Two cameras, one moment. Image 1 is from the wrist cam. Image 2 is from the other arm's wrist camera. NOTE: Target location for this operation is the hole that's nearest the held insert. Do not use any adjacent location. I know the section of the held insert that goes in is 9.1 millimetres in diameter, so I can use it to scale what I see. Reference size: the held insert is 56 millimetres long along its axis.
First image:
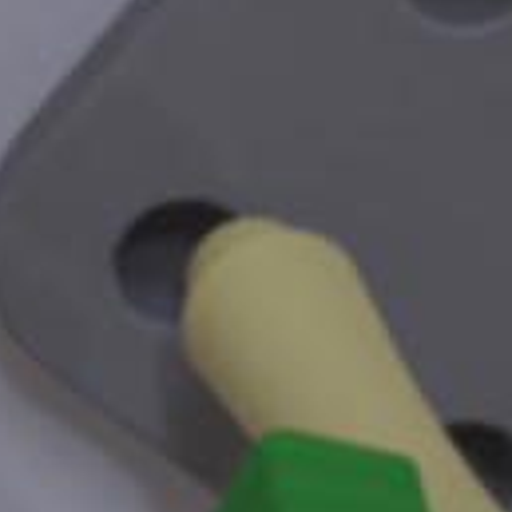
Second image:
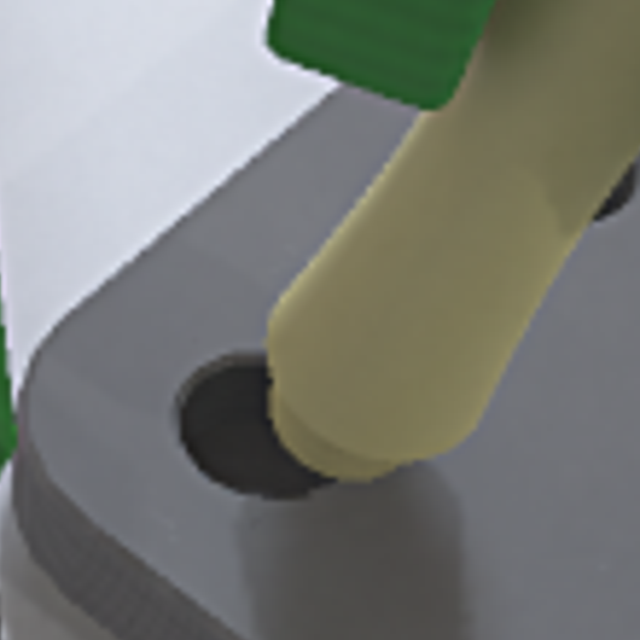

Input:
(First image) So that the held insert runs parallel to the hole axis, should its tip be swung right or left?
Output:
Right
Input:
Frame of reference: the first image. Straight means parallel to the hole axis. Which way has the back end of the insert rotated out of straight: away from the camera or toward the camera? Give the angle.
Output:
Away from the camera, 8°
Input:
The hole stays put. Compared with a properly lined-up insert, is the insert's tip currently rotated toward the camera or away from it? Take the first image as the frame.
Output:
The tip is rotated 8° toward the camera.
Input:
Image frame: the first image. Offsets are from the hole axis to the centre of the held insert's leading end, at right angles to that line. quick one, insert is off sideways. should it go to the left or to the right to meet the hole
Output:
to the left
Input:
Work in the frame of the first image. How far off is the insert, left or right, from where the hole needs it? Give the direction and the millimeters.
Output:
4.2 mm right
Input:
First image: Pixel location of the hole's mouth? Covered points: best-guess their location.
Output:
[183, 267]
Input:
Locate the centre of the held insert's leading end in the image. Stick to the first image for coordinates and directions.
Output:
[243, 268]
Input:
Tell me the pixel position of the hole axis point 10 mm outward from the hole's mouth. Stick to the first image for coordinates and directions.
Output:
[198, 322]
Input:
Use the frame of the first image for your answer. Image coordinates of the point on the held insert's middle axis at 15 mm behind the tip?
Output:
[307, 370]
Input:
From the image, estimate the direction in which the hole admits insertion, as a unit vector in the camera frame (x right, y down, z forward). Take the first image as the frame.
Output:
[0.03, -0.49, 0.87]
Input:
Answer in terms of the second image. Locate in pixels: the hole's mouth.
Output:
[264, 424]
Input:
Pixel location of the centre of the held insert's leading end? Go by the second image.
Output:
[339, 418]
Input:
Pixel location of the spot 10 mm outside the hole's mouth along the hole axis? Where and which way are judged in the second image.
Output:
[285, 325]
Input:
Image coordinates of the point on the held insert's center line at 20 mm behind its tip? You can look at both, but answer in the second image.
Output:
[456, 241]
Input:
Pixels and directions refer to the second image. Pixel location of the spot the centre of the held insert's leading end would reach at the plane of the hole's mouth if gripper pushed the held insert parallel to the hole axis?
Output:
[337, 426]
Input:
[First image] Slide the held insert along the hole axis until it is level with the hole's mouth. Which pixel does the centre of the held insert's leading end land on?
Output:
[241, 264]
